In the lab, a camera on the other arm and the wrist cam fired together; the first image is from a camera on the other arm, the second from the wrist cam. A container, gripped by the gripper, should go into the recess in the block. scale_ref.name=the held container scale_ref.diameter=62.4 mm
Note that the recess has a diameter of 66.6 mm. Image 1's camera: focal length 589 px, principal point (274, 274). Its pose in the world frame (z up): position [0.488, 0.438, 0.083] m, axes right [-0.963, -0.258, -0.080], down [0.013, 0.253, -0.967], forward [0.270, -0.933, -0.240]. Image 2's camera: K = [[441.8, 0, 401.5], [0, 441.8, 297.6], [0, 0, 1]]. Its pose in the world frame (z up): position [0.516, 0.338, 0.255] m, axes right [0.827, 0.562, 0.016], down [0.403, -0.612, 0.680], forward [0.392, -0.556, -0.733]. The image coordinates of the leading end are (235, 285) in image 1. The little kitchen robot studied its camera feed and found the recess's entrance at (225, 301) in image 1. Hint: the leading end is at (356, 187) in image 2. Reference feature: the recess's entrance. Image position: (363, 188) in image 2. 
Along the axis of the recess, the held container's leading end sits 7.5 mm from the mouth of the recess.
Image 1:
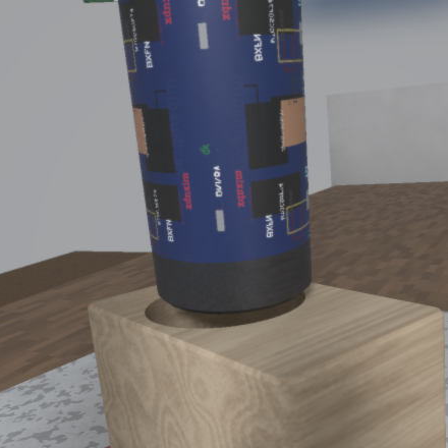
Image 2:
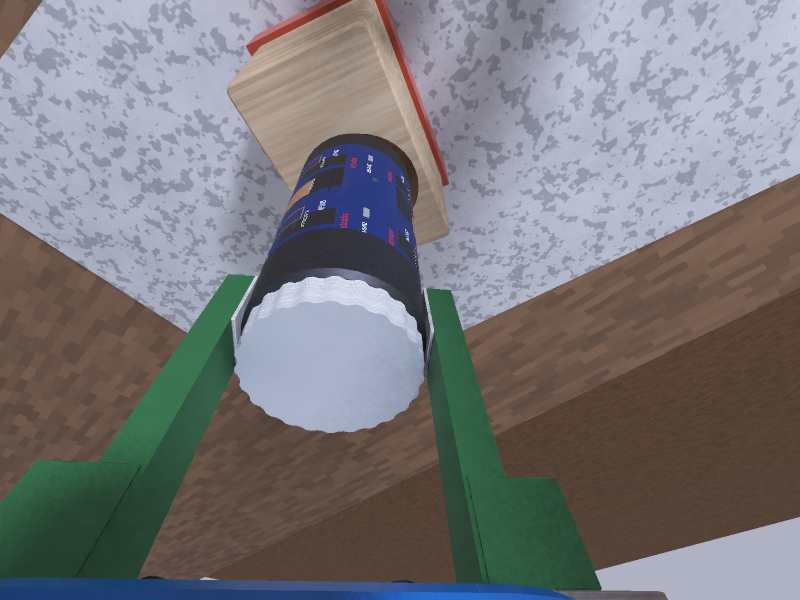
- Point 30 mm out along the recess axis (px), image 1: (218, 230)
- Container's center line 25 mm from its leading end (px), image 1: (230, 225)
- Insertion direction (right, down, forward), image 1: [0.08, 0.97, 0.24]
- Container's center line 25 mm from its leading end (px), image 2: (353, 205)
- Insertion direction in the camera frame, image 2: [-0.02, -0.68, 0.73]
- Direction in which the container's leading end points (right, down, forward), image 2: [-0.03, -0.60, 0.80]
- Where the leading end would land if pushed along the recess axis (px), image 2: (356, 180)
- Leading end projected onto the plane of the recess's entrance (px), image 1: (237, 303)
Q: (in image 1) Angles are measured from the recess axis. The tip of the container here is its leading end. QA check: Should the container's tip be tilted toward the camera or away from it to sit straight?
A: The tip should be tilted 6° toward the camera.
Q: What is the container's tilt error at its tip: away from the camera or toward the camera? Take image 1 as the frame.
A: The tip is off by 6° away from the camera.
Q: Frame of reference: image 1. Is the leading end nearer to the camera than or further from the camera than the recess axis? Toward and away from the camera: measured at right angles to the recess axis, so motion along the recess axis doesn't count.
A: Nearer
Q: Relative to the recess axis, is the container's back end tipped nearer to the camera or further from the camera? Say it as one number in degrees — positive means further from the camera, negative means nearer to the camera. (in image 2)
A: -6
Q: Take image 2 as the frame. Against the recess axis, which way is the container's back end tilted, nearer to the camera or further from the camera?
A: Nearer
